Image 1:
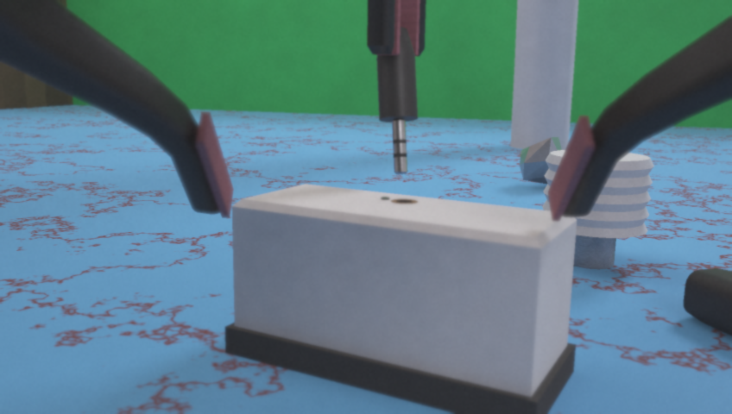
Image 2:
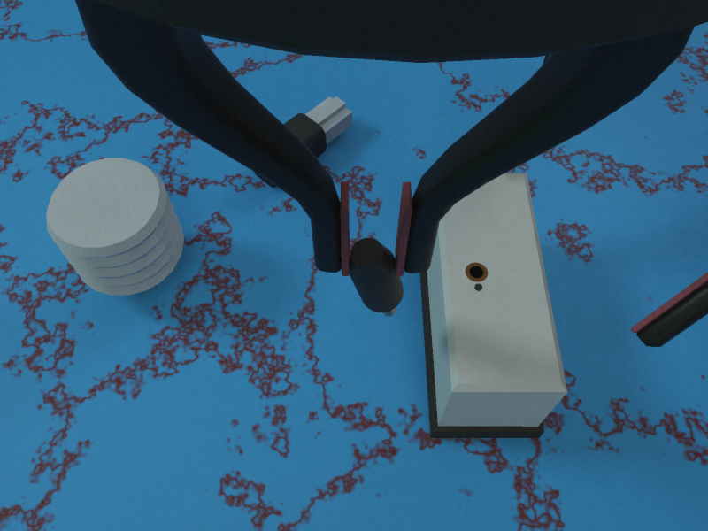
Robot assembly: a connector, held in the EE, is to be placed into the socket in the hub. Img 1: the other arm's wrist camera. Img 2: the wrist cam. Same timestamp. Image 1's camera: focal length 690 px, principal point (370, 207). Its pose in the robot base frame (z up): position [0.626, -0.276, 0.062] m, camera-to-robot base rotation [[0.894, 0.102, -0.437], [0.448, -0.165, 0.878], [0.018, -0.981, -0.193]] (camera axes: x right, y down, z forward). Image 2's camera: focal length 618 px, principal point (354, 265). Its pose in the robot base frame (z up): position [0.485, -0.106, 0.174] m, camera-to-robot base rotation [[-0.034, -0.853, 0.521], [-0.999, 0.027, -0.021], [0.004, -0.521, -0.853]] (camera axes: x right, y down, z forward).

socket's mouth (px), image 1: (404, 201)
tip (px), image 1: (400, 174)
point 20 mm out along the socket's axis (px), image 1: (406, 108)
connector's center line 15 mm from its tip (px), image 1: (398, 115)
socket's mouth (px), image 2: (476, 272)
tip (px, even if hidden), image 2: (389, 310)
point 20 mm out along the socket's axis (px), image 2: (491, 228)
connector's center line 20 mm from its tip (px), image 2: (378, 282)
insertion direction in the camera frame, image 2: [0.00, 0.52, 0.85]
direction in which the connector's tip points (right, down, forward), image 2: [0.17, 0.37, 0.91]
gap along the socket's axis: 2.1 mm
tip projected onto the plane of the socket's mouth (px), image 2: (388, 314)
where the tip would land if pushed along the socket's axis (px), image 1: (400, 182)
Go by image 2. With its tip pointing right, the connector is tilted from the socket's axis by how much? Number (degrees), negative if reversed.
7
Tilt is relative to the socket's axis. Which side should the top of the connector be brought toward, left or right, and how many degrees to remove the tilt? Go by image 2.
Right, 7°
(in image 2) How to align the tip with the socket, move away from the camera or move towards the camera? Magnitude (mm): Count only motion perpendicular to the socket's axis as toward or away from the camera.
18.1 mm away
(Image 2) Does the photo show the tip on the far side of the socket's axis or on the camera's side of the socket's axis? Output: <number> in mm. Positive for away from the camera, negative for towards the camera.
-18.1
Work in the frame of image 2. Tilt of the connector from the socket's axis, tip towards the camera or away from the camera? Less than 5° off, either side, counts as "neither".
away
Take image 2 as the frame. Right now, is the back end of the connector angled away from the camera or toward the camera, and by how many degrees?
Toward the camera, 12 degrees
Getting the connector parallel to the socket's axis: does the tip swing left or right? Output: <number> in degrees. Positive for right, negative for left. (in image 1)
-4
